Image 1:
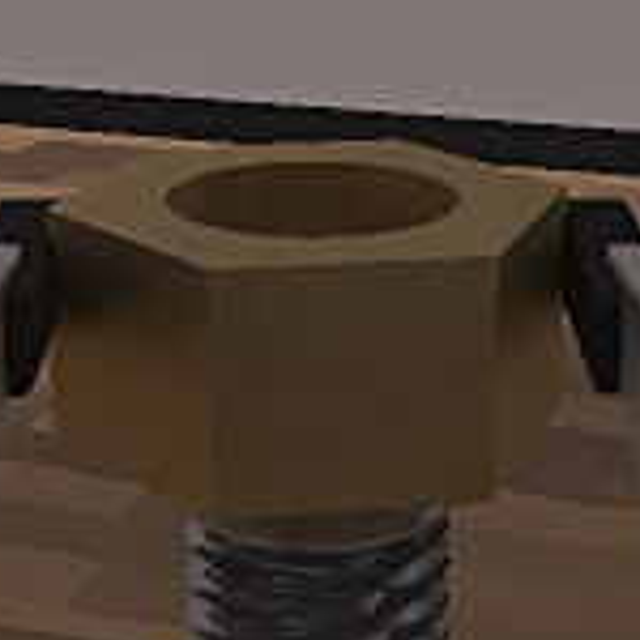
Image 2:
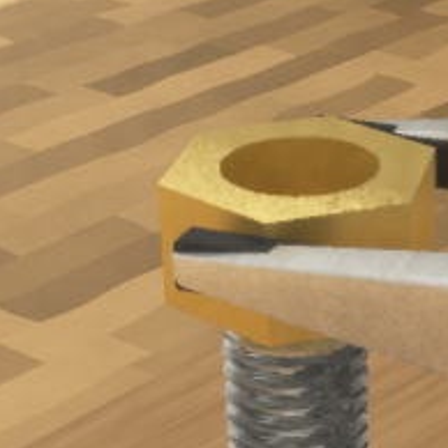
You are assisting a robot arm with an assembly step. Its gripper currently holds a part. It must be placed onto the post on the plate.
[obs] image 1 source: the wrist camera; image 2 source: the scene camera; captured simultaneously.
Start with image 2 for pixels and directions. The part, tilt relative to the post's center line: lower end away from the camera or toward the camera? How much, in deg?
0°
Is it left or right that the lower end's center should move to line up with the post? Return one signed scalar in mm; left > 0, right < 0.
1
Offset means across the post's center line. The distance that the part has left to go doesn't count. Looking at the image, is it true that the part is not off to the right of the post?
No
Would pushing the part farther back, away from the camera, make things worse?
No
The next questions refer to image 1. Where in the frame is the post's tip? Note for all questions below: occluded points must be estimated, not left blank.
[317, 482]
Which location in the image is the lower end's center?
[312, 424]
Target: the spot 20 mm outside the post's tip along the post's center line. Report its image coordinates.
[317, 265]
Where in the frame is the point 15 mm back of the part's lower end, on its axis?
[312, 258]
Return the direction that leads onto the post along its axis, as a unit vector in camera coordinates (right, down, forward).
[0.00, 0.97, 0.26]
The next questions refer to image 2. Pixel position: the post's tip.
[295, 316]
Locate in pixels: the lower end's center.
[302, 284]
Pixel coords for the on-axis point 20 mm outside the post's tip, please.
[291, 201]
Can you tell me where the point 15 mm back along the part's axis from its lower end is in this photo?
[300, 197]
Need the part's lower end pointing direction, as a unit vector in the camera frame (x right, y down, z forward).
[-0.01, 0.90, 0.45]
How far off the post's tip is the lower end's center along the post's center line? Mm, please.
6 mm
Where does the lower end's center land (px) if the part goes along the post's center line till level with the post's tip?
[303, 319]
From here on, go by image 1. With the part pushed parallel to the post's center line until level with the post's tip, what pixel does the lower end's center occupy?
[312, 490]
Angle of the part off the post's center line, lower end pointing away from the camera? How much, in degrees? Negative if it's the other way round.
0
